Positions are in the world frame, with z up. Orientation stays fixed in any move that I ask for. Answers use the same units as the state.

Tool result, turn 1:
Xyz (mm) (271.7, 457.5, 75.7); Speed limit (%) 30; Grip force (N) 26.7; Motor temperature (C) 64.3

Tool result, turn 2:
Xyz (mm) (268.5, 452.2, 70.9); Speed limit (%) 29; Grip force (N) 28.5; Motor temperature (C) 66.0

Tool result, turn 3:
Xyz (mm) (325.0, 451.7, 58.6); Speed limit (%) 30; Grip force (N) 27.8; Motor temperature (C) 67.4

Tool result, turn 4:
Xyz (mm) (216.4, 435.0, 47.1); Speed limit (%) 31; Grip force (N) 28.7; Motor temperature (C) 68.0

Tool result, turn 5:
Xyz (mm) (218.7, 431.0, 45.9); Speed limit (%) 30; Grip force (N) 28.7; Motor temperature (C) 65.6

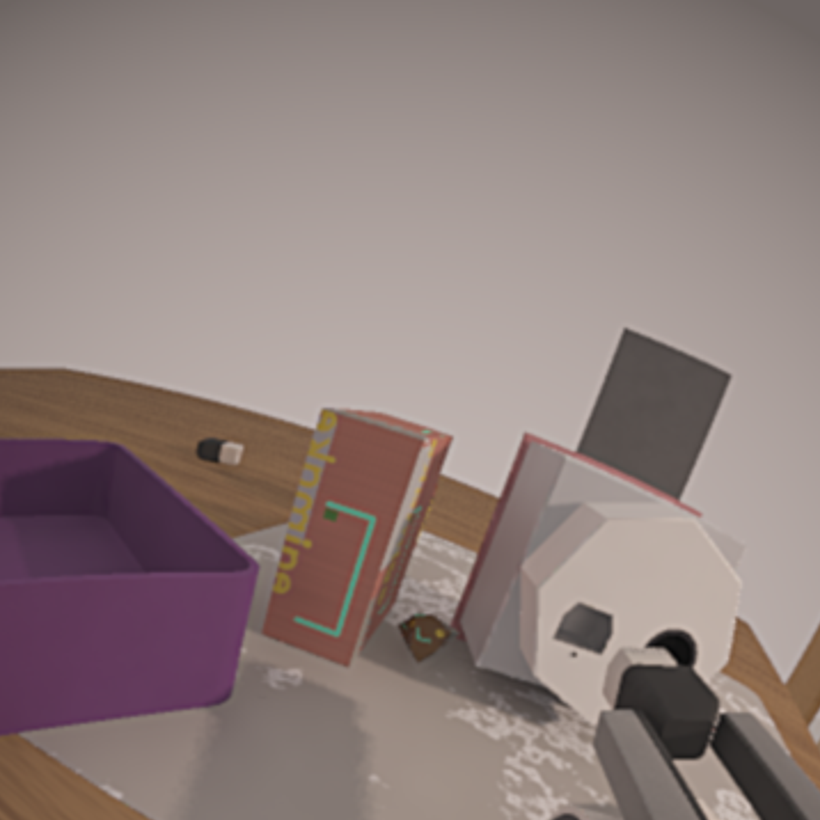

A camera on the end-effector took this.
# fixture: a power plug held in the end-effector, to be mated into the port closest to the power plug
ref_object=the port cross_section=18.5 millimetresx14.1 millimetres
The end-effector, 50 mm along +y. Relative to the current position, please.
(0.0, 50.0, 0.0)
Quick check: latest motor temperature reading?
65.6 C
